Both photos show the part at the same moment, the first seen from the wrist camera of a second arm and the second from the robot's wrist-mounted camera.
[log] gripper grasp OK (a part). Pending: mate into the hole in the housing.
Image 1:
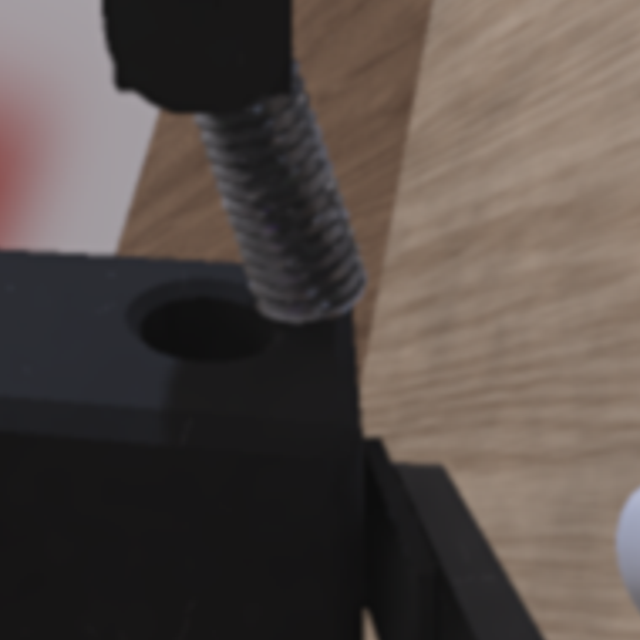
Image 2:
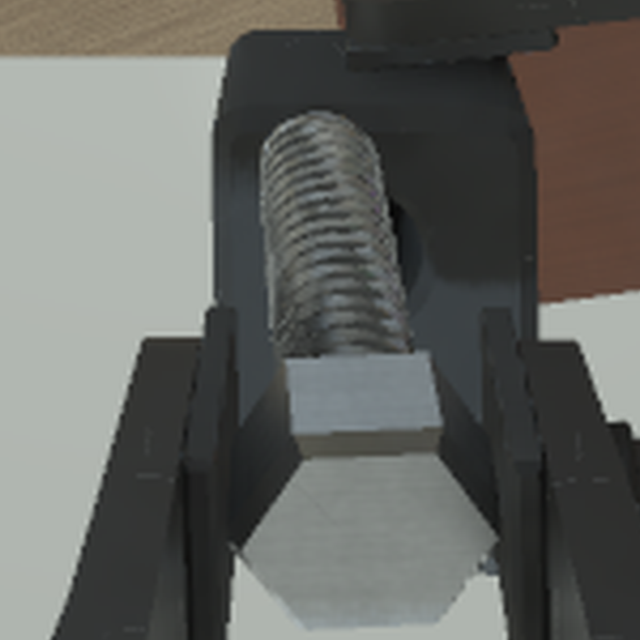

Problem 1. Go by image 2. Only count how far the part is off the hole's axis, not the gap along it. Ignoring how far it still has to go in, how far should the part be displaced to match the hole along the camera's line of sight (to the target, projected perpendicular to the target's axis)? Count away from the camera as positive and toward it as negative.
+9.0 mm
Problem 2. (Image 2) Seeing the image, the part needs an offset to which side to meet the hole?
The right
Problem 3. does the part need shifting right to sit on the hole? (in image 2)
yes
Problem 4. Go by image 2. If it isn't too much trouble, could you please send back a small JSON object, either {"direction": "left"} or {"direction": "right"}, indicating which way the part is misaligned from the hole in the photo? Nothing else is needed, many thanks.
{"direction": "left"}
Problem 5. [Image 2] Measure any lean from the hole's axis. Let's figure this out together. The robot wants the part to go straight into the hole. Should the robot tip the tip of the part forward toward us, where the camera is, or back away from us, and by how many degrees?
Back away from us, 16 degrees.
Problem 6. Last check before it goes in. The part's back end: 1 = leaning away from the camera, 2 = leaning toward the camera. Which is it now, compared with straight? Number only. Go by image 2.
1
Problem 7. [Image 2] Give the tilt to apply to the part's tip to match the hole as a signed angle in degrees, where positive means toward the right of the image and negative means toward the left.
+6°
